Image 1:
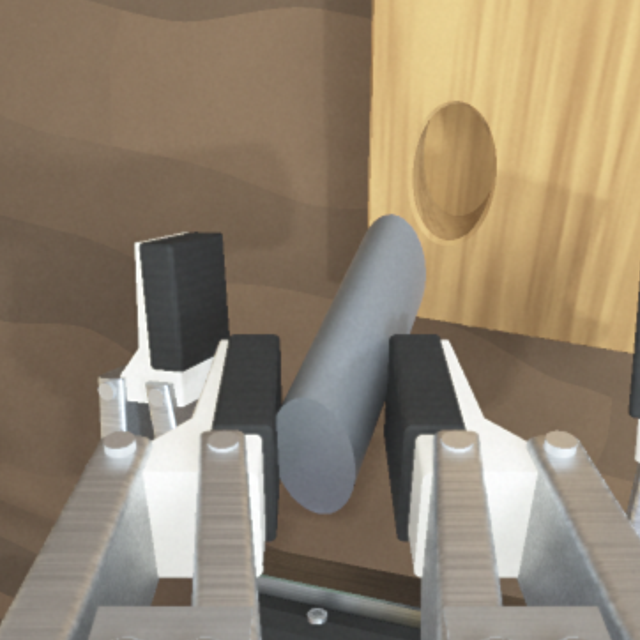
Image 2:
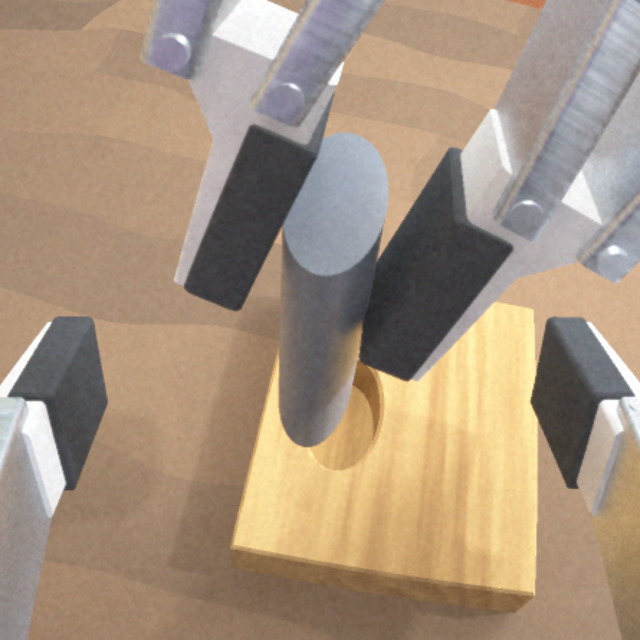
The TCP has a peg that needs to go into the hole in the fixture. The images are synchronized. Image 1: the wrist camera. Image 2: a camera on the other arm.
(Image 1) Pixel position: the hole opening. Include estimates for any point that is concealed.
x=451, y=178
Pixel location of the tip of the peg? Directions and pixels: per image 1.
x=391, y=274
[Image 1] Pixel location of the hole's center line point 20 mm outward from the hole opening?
x=432, y=220
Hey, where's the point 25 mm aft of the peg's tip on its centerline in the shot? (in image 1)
x=360, y=349
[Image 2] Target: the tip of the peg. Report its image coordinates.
x=316, y=382
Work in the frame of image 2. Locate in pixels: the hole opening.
x=343, y=409
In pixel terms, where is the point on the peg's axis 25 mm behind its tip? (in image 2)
x=324, y=312
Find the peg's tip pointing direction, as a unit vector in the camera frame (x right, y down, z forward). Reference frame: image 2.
[-0.04, 0.53, 0.85]
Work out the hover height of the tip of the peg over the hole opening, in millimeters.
26.2 mm
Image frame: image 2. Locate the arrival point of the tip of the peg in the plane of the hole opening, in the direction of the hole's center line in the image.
x=308, y=442
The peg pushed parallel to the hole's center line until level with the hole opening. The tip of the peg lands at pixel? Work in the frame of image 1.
x=418, y=216
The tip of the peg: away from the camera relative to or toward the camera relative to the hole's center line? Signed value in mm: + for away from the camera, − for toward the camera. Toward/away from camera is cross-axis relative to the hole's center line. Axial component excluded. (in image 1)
12.7
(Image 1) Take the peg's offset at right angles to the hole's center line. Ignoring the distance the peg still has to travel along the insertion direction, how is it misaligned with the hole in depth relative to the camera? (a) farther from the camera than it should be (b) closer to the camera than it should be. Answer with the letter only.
a
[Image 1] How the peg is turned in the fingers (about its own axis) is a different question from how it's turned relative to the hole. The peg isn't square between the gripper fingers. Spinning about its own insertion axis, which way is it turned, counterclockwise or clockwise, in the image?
counterclockwise
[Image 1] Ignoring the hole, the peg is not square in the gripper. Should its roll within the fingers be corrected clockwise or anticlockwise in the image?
Clockwise
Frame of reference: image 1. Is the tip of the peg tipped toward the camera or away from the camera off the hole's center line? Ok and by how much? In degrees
toward, 4°
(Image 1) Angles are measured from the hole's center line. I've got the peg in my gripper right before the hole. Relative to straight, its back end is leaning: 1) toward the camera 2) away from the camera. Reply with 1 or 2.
2
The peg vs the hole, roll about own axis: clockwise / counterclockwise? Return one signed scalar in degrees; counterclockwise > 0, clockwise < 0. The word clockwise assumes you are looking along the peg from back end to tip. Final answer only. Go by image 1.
0
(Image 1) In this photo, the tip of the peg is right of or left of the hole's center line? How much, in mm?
left, 3.3 mm
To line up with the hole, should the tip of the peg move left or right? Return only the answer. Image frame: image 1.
right
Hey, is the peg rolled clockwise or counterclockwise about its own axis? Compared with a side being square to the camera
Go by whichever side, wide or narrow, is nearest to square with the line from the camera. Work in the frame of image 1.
counterclockwise
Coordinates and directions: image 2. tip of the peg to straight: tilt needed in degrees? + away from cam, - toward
-4°
